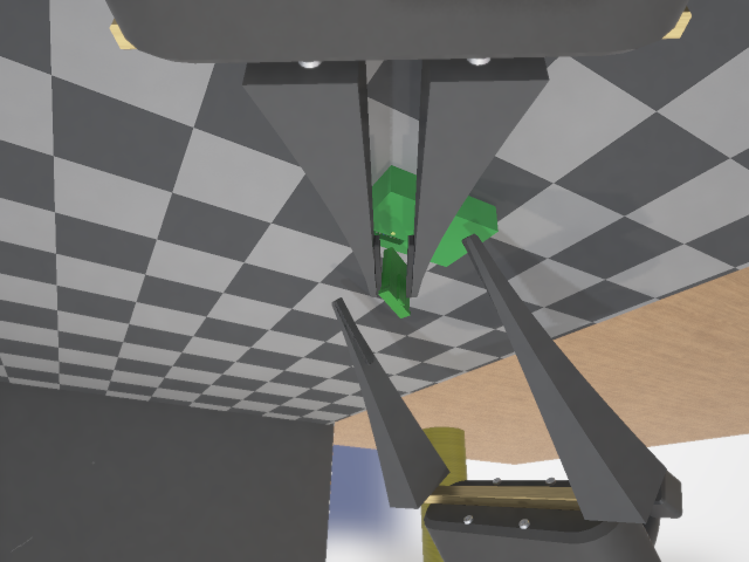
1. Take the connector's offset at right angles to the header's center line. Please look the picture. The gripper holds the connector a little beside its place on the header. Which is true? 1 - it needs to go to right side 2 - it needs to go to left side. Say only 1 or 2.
2
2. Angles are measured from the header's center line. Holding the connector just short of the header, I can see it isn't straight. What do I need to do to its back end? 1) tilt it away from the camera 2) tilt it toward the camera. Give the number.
1
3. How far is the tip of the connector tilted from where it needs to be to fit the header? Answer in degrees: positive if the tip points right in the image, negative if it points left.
+2°
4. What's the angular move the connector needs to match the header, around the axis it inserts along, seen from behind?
28 degrees counterclockwise
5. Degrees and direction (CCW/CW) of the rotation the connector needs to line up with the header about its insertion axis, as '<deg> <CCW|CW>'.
28 CCW
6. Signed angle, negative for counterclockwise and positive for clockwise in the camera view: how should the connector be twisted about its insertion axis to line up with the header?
-28°
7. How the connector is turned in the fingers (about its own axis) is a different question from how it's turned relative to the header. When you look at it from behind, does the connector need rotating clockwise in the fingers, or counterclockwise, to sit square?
clockwise
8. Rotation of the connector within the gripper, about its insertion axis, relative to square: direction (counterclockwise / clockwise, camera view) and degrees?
counterclockwise, 31°
